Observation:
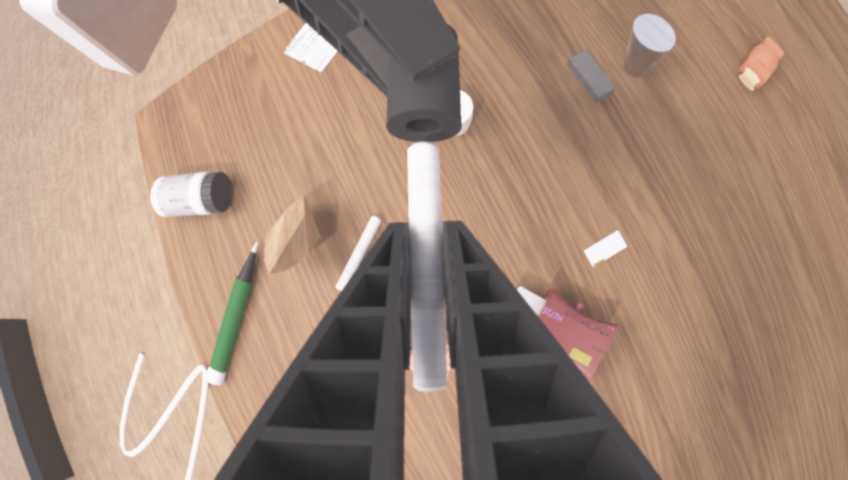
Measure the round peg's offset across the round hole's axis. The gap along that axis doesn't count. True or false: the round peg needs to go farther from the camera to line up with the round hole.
True
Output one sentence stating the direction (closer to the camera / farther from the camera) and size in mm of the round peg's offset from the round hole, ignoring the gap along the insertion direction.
The round peg is 2 mm closer to the camera.
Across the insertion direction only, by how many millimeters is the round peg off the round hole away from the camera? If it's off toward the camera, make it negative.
-2 mm
